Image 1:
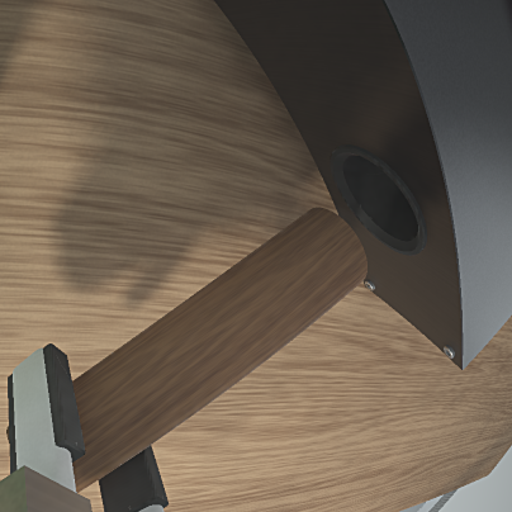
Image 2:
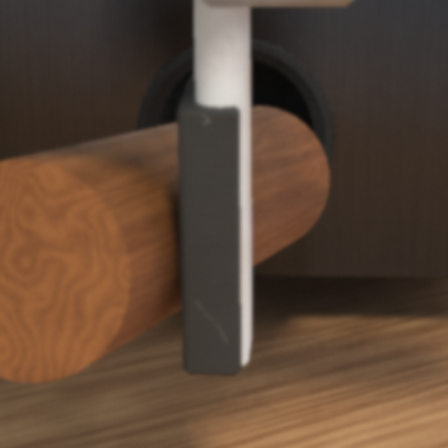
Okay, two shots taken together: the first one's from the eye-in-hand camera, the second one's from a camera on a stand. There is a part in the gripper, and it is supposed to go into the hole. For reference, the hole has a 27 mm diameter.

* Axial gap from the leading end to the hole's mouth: 1.58 cm
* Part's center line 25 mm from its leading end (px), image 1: (271, 296)
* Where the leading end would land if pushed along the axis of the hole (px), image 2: (263, 157)
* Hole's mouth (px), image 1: (375, 203)
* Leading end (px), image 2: (258, 178)
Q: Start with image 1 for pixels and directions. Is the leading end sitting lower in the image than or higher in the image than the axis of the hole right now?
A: Lower
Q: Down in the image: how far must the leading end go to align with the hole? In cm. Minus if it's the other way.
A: -0.11
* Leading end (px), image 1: (335, 246)
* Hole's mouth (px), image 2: (234, 137)
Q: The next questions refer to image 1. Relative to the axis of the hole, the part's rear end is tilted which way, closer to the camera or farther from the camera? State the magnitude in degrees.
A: 14 deg closer
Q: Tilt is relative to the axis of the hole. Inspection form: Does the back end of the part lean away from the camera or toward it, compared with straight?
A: The back end leans 14° toward the camera.
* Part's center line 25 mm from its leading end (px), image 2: (216, 195)
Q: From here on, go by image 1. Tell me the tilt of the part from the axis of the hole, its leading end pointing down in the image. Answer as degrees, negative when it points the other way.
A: 3
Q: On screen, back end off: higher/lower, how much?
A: Higher, 3°
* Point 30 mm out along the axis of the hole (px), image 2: (221, 178)
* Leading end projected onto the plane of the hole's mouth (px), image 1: (371, 212)
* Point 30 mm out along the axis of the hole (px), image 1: (300, 272)
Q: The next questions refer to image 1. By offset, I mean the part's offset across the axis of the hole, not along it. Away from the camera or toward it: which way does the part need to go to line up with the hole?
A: toward
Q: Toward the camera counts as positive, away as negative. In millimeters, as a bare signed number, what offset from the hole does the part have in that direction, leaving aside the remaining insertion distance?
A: -5.9
